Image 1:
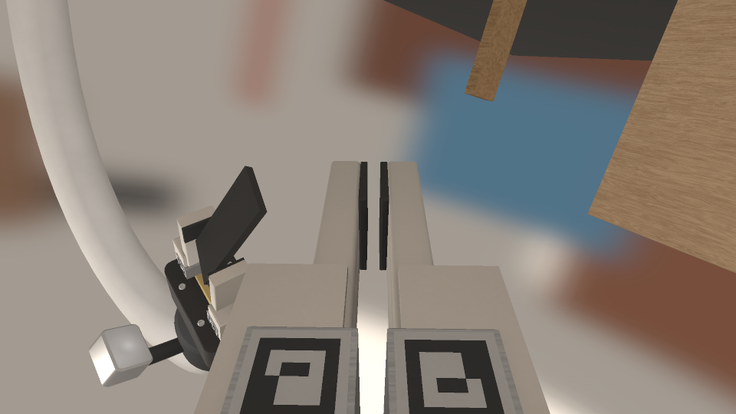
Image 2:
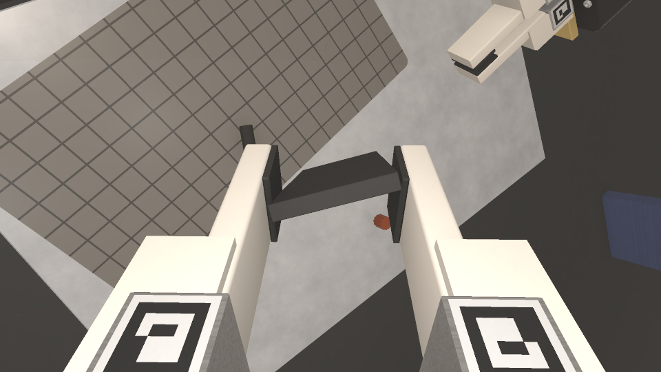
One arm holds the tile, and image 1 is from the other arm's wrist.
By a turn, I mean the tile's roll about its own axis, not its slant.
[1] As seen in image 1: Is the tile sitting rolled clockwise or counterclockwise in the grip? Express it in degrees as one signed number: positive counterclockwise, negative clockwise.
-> -15
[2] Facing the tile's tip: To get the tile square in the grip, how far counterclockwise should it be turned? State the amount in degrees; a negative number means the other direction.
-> 15
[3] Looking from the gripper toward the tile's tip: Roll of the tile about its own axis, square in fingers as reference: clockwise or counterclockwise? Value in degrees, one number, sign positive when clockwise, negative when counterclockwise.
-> -15
